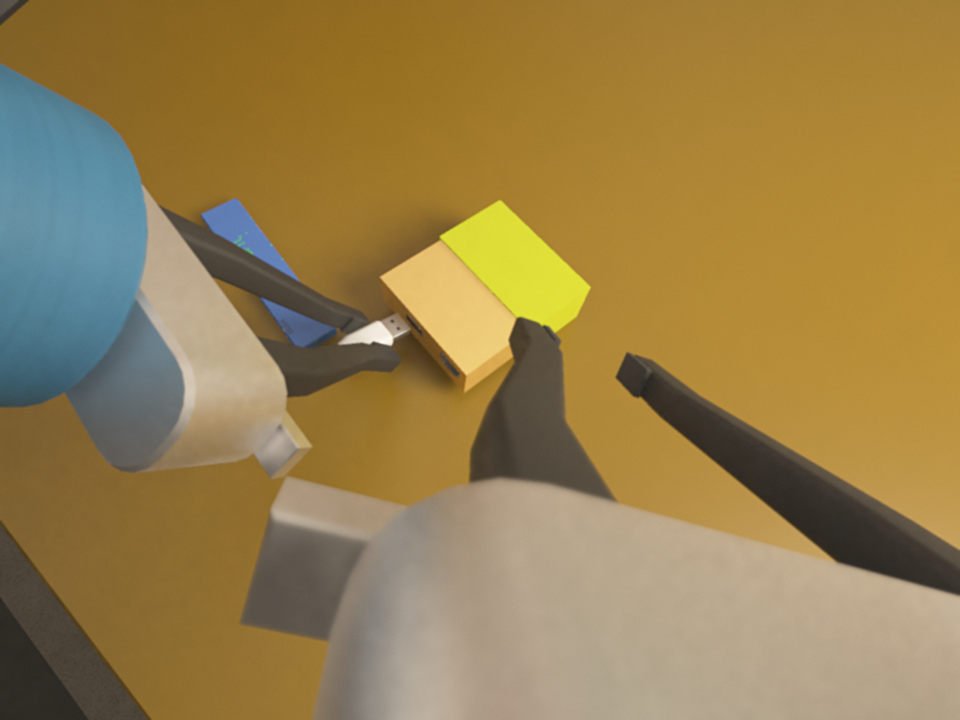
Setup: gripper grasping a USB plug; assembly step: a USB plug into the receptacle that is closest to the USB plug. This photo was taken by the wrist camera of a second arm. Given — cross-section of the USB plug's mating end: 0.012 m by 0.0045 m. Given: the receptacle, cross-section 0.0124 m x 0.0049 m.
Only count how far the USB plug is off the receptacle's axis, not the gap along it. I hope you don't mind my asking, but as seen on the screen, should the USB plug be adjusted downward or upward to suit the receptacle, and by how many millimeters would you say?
Downward, 4.1 mm

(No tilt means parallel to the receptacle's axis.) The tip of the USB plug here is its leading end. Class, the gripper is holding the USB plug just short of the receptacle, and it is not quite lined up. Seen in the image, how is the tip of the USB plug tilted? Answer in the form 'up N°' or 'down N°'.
down 5.8°

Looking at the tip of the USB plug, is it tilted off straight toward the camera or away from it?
Away

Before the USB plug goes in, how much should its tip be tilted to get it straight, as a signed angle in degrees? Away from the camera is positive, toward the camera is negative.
-10.4°
